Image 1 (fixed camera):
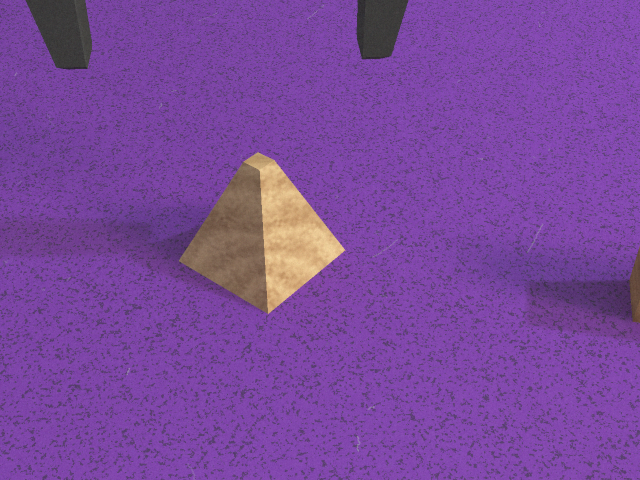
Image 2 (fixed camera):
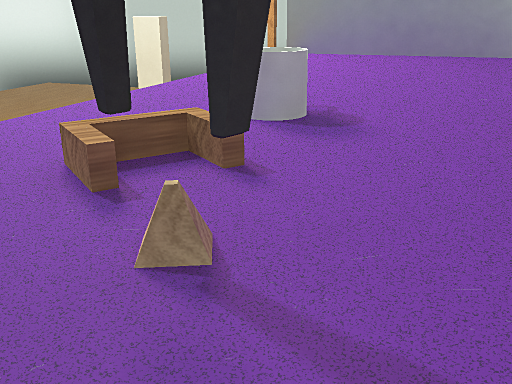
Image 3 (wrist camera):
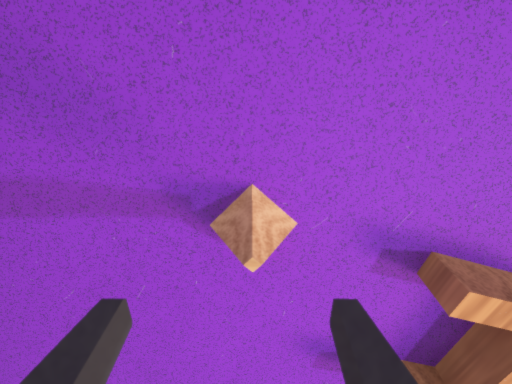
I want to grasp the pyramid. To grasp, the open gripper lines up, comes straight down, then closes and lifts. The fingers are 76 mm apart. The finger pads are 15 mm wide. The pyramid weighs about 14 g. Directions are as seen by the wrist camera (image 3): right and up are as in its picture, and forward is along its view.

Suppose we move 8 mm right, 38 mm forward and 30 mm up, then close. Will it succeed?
No
